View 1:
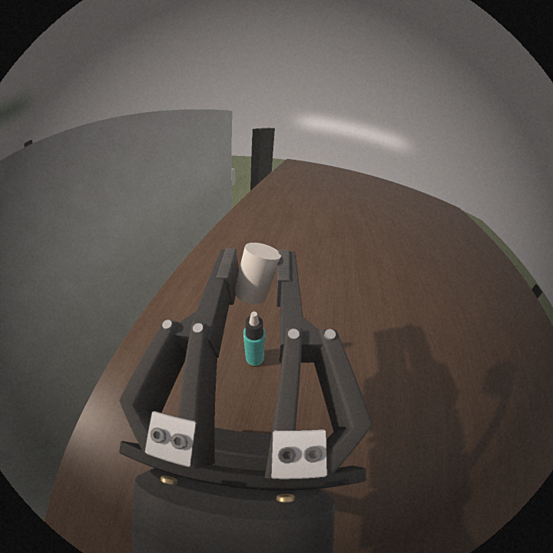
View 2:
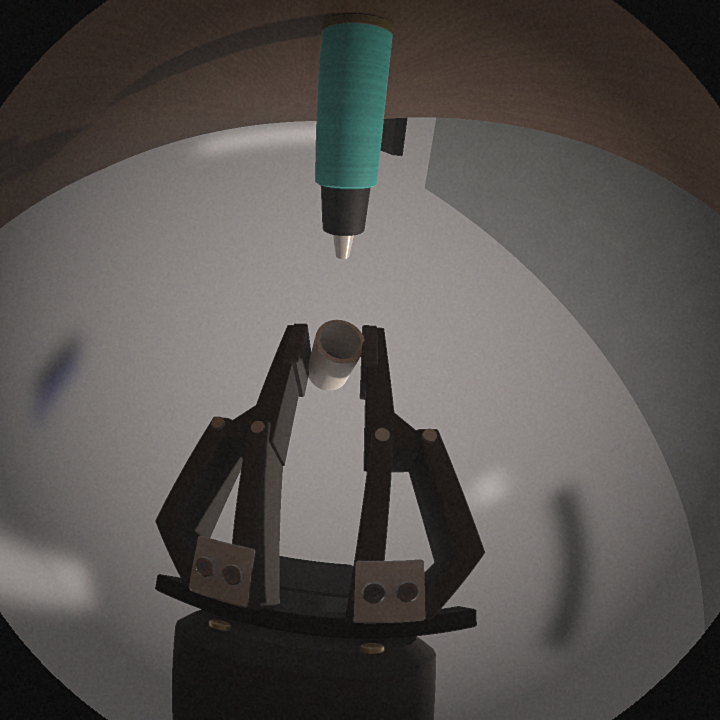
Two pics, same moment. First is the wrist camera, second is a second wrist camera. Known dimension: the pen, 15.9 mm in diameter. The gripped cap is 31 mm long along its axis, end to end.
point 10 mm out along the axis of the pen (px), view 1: (254, 305)
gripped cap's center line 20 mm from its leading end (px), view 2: (331, 361)

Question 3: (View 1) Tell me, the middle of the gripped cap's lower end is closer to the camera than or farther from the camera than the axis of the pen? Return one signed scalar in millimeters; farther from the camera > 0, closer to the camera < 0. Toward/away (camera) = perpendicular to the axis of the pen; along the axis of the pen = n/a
-9.5

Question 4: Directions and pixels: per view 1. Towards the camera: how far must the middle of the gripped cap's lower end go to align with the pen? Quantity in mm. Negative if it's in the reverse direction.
-9.5
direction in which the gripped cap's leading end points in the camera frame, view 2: [0.27, -0.45, -0.85]
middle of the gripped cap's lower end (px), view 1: (250, 294)
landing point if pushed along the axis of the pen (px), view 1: (251, 324)
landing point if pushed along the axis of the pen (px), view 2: (343, 269)
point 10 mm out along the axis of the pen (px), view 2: (341, 279)

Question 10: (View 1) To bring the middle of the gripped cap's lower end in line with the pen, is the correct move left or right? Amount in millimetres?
2.2 mm right

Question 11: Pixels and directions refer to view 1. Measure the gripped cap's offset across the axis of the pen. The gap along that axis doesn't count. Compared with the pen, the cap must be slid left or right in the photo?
Right

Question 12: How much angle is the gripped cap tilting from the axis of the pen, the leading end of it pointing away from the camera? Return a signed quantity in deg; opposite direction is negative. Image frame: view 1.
-12

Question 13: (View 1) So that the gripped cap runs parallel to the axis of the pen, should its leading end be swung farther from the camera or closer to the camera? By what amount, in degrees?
12 degrees farther

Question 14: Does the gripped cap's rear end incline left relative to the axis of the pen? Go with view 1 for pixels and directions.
no

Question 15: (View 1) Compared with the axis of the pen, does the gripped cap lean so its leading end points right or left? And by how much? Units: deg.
14 degrees left
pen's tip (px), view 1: (254, 314)
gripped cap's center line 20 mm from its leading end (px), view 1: (258, 266)
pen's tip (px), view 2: (342, 256)
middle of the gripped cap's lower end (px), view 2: (340, 340)
